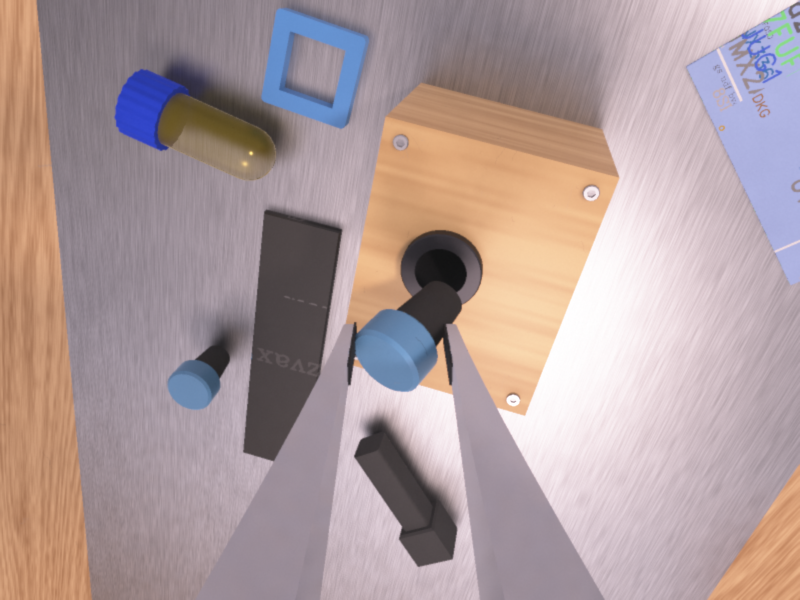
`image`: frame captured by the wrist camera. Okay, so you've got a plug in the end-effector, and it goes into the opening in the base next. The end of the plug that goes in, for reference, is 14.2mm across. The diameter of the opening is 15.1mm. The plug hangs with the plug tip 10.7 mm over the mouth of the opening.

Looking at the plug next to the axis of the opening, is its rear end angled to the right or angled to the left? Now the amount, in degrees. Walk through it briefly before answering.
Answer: Tip at [443, 298]
20 mm back along its center line: [401, 344]
If it were straight, that would be at [432, 336]
The difference has a component of 27.3 px to the left
At about 4.02 px/mm, that's 27.3 / 4.02 = 6.8 mm
Its rear end leans asin(6.8 / 20) = 20° that way, so its tip points to the right
=> Left, 20 degrees

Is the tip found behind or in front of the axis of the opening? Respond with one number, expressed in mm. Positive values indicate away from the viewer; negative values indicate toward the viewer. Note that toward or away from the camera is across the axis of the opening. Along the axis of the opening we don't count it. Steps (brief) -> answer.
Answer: Tip at [443, 298], opening at [440, 273]
Gap along the axis ≈ 10.7 mm
Pushed straight in, it lands at [448, 281]
Its miss has a component of 5.5 px away from the viewer
Scale that way ≈ 3.13 px/mm
Offset = 5.5 / 3.13 = 1.8 mm
=> 1.8

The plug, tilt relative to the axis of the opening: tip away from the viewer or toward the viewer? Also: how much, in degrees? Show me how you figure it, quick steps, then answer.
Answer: Tip at [443, 298]
20 mm back along its center line: [401, 344]
If it were straight, that would be at [432, 336]
The difference has a component of 22.5 px away from the viewer
At about 3.39 px/mm, that's 22.5 / 3.39 = 6.6 mm
Its rear end leans asin(6.6 / 20) = 19° that way, so its tip points toward the viewer
=> Toward, 19 degrees

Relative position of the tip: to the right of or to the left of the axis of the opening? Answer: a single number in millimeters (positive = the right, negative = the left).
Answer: 3.0

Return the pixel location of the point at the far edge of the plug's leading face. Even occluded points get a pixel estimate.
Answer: [441, 313]

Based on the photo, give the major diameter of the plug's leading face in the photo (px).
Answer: 43 px

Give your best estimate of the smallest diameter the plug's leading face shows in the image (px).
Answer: 26 px

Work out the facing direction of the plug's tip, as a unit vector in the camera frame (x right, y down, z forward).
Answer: [0.57, -0.58, 0.58]

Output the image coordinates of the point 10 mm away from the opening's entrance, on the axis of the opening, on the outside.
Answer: [435, 288]
